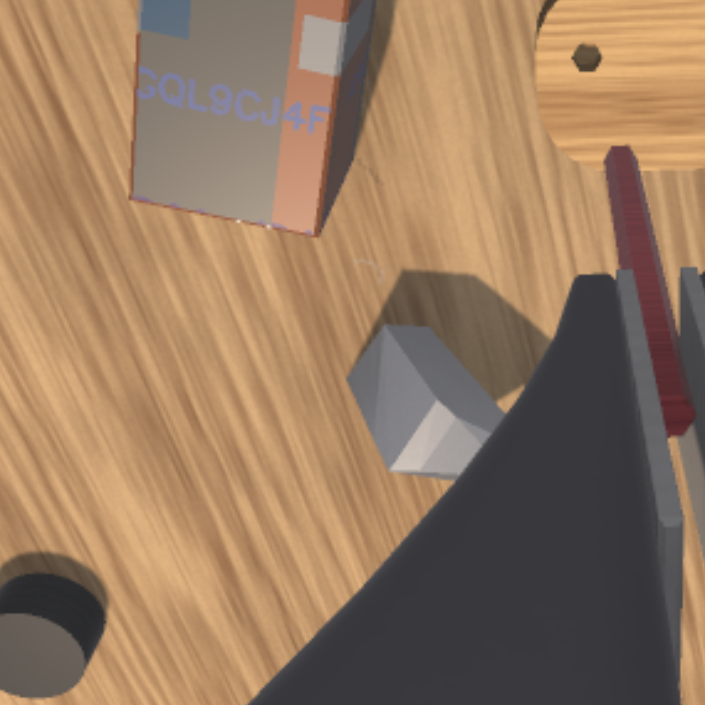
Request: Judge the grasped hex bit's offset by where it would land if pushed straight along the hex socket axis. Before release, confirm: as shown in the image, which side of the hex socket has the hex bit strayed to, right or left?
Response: Right
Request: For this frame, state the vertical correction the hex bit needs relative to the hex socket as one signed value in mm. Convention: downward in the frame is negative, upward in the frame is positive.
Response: +2.1 mm
